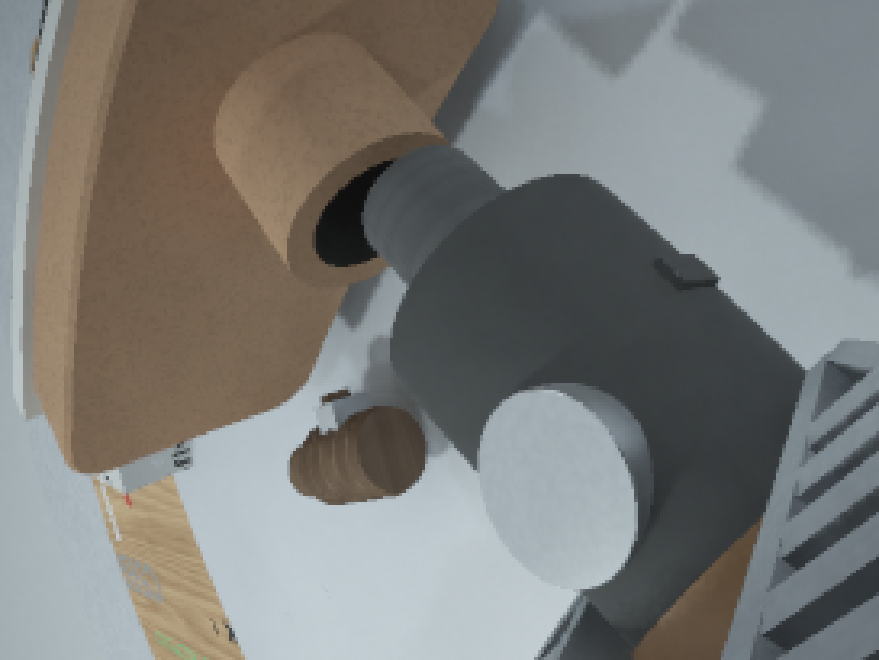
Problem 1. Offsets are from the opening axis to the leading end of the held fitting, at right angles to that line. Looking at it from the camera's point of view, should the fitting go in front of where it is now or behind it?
behind
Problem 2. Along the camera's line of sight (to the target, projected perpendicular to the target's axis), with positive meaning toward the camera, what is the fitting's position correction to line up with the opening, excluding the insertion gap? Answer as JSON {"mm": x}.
{"mm": -1.7}
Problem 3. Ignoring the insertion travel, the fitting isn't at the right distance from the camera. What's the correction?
Move it farther from the camera.
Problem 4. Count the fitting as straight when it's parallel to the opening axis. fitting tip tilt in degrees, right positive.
-4
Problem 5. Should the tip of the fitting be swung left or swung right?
It should be swung right.
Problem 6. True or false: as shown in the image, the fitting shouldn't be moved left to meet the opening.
False
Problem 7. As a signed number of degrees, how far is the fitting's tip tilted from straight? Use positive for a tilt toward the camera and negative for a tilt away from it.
-6°
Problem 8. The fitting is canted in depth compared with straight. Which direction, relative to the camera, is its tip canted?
Away from the camera
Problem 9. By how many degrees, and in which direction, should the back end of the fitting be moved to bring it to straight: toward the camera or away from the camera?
6°, away from the camera
